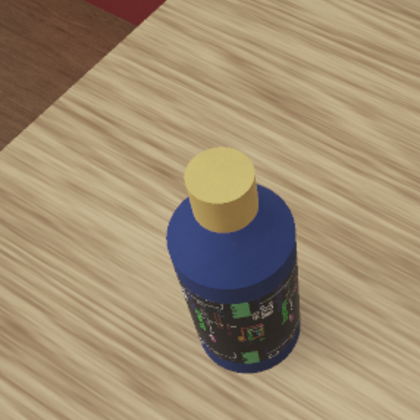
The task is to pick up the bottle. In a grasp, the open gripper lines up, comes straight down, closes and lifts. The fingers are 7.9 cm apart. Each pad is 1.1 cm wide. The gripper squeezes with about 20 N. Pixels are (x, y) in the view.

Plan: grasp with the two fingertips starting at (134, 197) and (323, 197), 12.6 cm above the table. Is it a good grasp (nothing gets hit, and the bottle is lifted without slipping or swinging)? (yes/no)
yes
